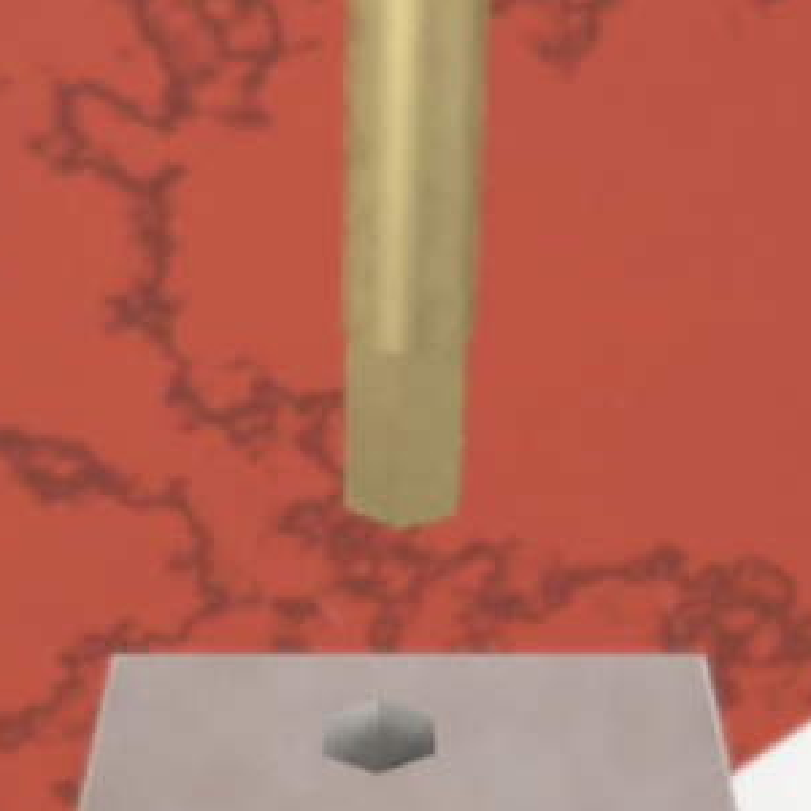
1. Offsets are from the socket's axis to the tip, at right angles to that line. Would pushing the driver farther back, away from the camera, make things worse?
Yes
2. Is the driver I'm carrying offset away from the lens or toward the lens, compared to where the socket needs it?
It's offset away from the lens.
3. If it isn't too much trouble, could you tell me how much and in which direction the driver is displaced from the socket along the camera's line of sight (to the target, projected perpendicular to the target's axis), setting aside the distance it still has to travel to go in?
4.0 mm away from the camera
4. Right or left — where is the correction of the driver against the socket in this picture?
Left
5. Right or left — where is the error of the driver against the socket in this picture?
Right
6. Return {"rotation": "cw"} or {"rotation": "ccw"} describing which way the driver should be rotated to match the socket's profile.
{"rotation": "ccw"}
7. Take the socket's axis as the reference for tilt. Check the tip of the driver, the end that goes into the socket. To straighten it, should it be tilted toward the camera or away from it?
Toward the camera
